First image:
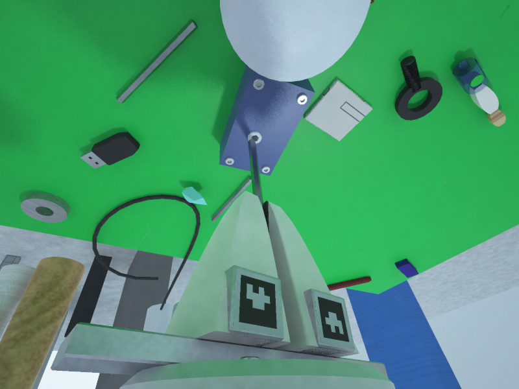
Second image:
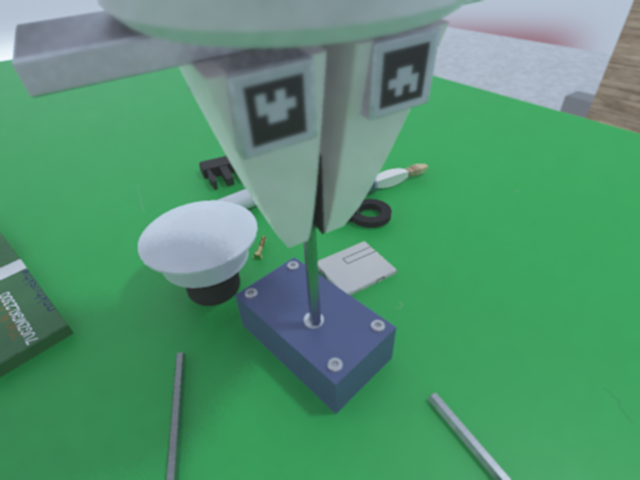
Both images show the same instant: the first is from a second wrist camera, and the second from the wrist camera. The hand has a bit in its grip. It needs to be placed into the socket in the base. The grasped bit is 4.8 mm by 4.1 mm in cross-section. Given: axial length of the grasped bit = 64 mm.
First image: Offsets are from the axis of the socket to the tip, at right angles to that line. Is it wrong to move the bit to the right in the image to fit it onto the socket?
No

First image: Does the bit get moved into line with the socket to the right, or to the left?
right

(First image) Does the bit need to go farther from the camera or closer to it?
Closer to the camera, by 1.8 mm.

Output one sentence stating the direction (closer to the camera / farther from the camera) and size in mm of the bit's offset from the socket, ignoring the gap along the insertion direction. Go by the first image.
The bit is 1.8 mm farther from the camera.

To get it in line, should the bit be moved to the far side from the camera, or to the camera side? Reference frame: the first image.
To the camera side, 1.8 mm.

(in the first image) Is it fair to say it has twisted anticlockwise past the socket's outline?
No

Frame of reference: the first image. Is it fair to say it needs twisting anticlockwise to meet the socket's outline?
Yes
